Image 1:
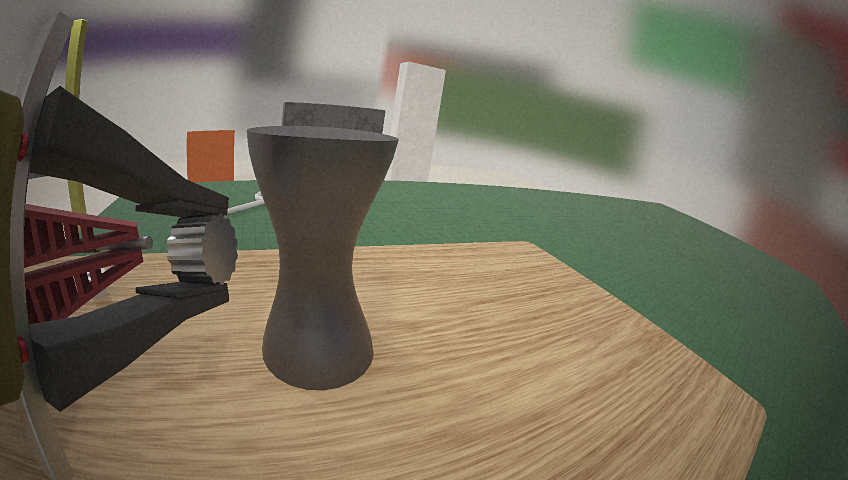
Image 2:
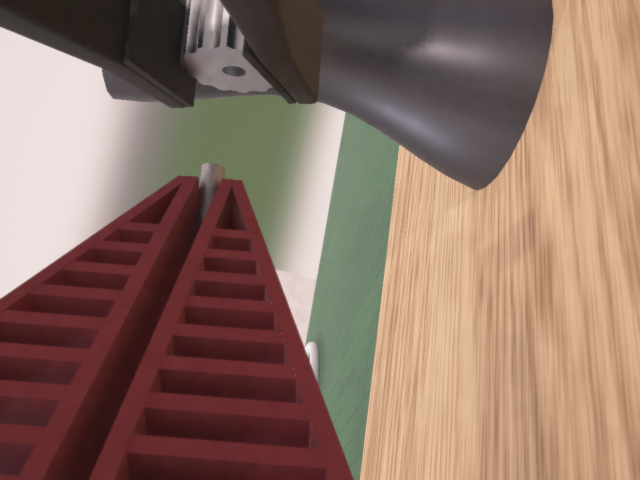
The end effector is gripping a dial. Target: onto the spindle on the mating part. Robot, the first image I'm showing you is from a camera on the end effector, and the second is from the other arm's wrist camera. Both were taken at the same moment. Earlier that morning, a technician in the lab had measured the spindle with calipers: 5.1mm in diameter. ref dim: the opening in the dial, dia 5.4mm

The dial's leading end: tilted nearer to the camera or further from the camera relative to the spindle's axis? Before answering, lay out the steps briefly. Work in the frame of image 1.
Leading end at x=187, y=249
10 mm back along its center line: x=208, y=249
If it were straight, that would be at x=209, y=249
The difference has a component of 0.8 px nearer to the camera
At about 1.46 px/mm, that's 0.8 / 1.46 = 0.5 mm
Its tail end leans asin(0.5 / 10) = 3° that way, so its leading end points further from the camera
Final answer: further
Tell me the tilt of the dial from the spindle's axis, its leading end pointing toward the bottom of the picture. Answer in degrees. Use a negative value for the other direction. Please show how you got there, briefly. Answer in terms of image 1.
Leading end at x=187, y=249
10 mm back along its center line: x=208, y=249
If it were straight, that would be at x=209, y=249
The difference has a component of 0.0 px toward the top of the picture
At about 2.94 px/mm, that's 0.0 / 2.94 = 0.0 mm
Its tail end leans asin(0.0 / 10) = 0° that way
Final answer: 0
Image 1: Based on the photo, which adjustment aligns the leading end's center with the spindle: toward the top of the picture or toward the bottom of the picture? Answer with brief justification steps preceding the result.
Leading end at x=187, y=249, spindle at x=149, y=242
Gap along the axis ≈ 21.9 mm
Pushed straight on, it lands at x=146, y=250
Its miss has a component of 8.2 px toward the bottom of the picture
Scale that way ≈ 2.64 px/mm
Offset = 8.2 / 2.64 = 3.1 mm
Final answer: up
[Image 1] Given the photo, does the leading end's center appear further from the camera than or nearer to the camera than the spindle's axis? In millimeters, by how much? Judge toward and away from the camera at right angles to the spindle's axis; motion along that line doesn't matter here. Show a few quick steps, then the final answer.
Image 1: leading end at x=187, y=249, spindle at x=149, y=242
Image 2: leading end at x=234, y=71, spindle at x=213, y=167
Let g be the gap along the axis, d the offset away from image 1's camera, and s the offset downward in image 1
s ≈ 3.1 mm
In image 1 it looks 14.6 mm out along the axis: 0.73 g + 0.68 d - 0.01 s = 14.6
In image 2 it looks 21.7 mm out along the axis: 0.95 g - 0.29 d + 0.14 s = 21.7
Solving: g = 21.8 mm, d = -1.9 mm
Final answer: 1.9 mm nearer
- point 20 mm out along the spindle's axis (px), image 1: x=186, y=241
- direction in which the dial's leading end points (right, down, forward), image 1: [-1.00, 0.02, -0.05]
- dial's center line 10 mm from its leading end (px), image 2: x=238, y=29
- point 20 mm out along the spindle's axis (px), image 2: x=223, y=83
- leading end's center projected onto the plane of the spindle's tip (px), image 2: x=223, y=163
